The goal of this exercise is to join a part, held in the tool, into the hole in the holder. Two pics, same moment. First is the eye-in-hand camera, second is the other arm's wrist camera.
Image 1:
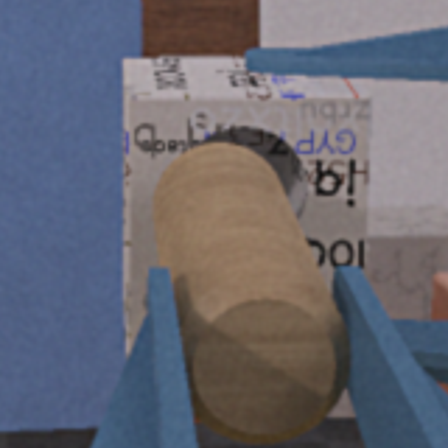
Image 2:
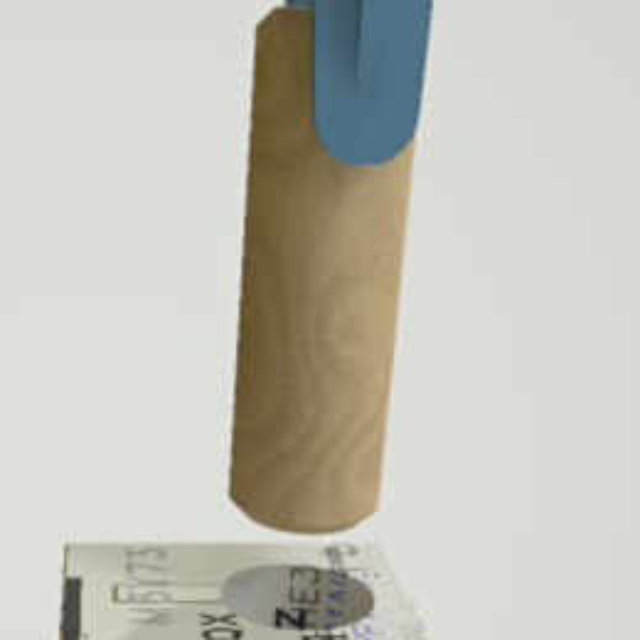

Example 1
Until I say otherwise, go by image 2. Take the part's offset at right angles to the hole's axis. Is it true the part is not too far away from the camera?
No

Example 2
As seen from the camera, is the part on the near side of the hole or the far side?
far
